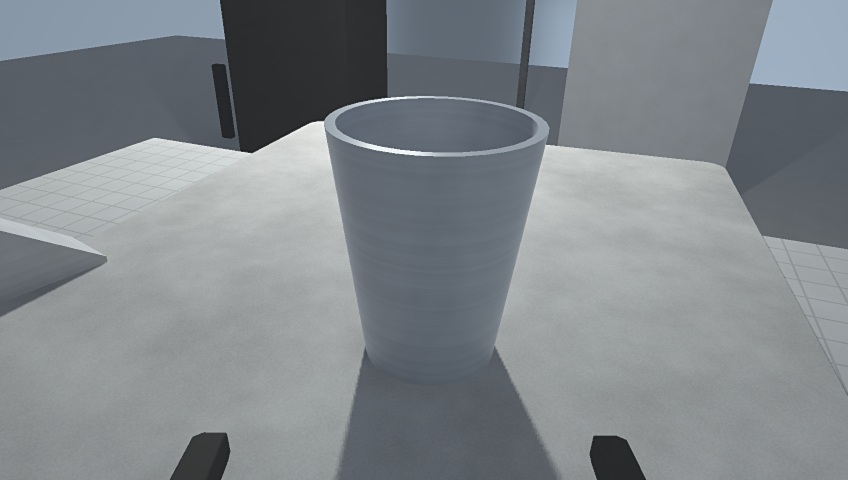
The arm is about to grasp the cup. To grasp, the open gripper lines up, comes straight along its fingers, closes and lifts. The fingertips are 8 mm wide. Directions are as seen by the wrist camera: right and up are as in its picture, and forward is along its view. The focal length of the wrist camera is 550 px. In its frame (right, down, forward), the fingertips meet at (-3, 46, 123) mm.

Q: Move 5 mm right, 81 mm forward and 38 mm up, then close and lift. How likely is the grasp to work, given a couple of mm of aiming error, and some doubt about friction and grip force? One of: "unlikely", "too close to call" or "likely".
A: likely
